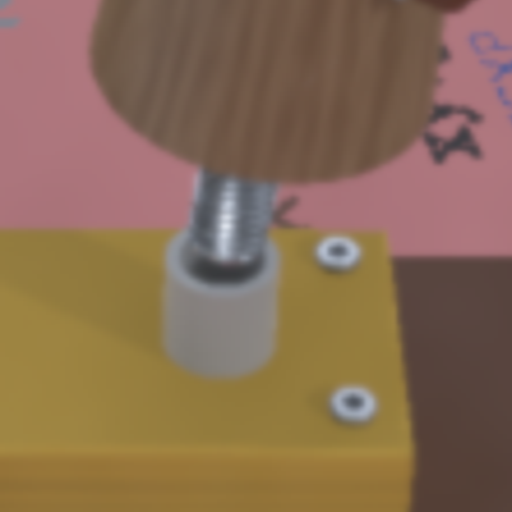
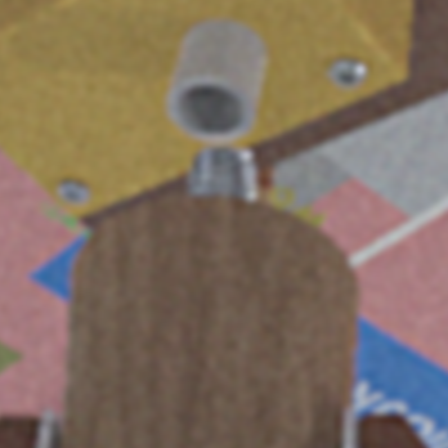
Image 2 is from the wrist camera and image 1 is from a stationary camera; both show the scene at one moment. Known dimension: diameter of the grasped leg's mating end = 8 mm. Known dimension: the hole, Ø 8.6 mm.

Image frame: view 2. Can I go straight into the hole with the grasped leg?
Not yet. Tilt the grasped leg's rear end 6° to the left and 4° further from the camera, pivoting on its leading end. Shift the grasped leg 3.0 mm to the left and 2.9 mm nearer to the camera. Then guide it straight in.

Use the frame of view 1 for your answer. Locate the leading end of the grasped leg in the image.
[226, 237]

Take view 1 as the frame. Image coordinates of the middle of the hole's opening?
[222, 257]

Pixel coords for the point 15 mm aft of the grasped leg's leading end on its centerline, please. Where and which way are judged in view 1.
[250, 120]

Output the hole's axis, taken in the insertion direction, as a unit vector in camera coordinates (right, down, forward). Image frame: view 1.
[0.00, 0.82, 0.57]

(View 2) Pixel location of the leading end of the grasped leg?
[222, 166]

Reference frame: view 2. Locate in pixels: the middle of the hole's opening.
[210, 110]

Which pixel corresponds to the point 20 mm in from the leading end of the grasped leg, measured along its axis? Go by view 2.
[215, 287]

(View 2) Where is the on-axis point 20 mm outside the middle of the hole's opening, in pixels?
[182, 229]

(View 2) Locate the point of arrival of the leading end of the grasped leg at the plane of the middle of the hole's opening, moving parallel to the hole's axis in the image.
[230, 131]

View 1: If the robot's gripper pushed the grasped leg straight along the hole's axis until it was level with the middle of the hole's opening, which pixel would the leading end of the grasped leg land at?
[224, 285]
